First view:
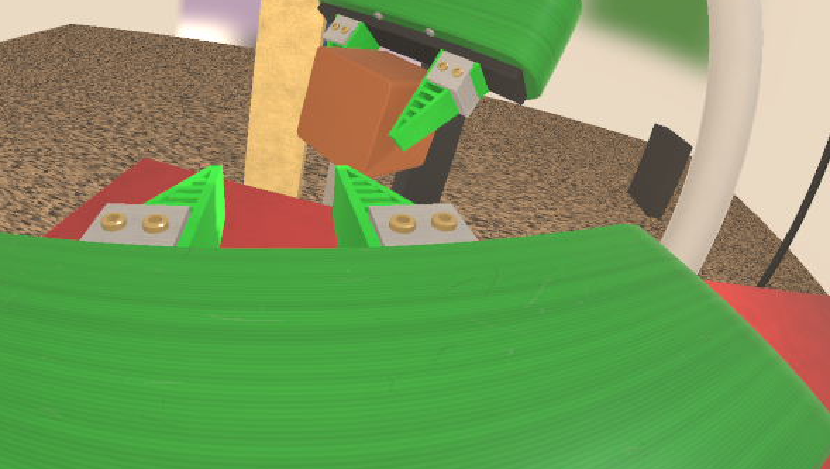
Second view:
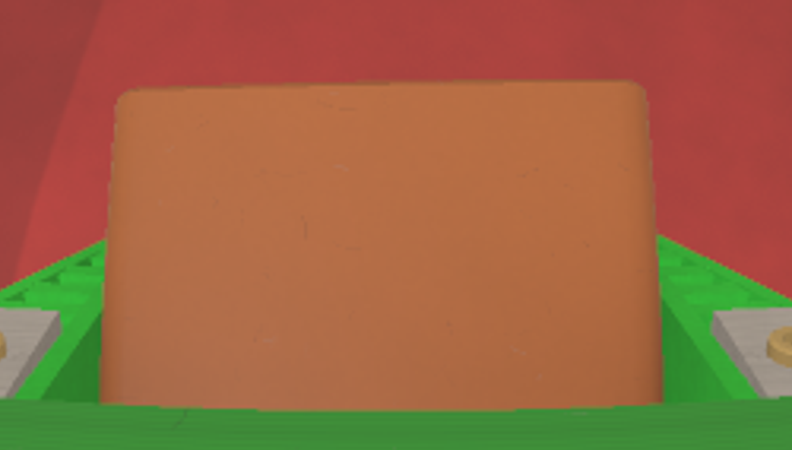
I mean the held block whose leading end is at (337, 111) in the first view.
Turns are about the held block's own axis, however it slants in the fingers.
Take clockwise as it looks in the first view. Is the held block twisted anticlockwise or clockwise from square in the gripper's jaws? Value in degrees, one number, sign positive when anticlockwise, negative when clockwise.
-3

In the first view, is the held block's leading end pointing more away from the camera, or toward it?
toward

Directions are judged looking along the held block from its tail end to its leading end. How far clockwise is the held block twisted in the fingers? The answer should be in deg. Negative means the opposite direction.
-3

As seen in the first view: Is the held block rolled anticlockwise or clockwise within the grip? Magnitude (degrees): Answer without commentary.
3° clockwise
